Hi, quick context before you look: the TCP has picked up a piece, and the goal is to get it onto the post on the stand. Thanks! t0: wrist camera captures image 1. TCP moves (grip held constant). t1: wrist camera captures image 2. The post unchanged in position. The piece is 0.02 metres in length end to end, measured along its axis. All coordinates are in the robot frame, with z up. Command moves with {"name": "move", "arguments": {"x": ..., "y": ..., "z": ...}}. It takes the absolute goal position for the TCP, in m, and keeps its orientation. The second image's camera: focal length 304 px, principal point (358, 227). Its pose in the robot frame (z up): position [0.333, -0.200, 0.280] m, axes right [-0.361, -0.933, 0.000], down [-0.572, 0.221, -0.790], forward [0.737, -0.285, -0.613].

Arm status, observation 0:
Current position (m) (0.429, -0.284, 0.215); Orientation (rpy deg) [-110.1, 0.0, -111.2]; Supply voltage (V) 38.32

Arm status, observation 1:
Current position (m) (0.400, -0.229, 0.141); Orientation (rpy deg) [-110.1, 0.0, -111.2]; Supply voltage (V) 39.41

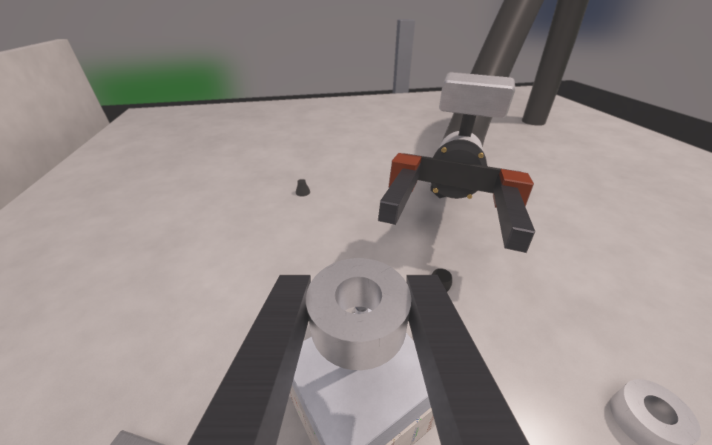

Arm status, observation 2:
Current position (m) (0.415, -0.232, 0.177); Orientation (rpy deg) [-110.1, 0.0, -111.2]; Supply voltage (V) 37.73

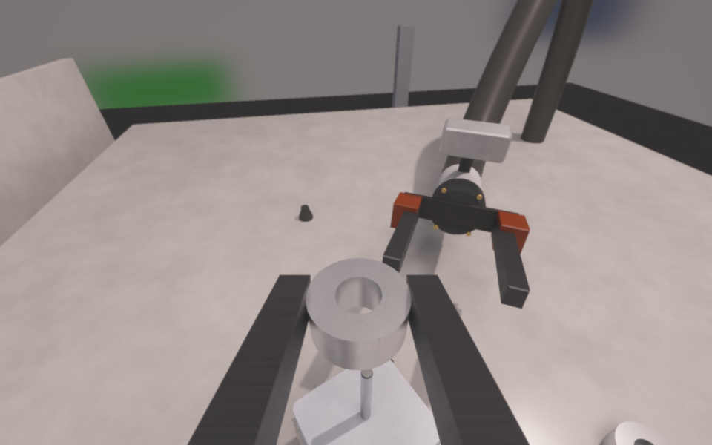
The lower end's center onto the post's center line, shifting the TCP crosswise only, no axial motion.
{"name": "move", "arguments": {"x": 0.415, "y": -0.237, "z": 0.177}}
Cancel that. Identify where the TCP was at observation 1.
(0.400, -0.229, 0.141)
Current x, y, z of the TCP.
(0.415, -0.232, 0.177)
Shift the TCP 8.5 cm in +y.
{"name": "move", "arguments": {"x": 0.415, "y": -0.147, "z": 0.177}}
